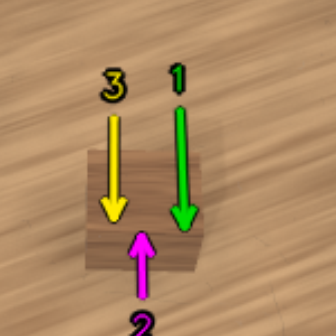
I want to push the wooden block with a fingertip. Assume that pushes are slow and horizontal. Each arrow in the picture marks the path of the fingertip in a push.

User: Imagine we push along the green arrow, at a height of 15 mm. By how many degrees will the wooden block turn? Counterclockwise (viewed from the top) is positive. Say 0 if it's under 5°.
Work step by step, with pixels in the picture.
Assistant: The push goes from (180, 110) to (184, 226).
In the picture, it goes mostly down.
The center of mass is at (141, 211). Projected to the push's height, it's at (141, 216).
The push's line passes right of the center of mass.
Pushing down, right of the center of mass, turns it clockwise.
Answer: -50
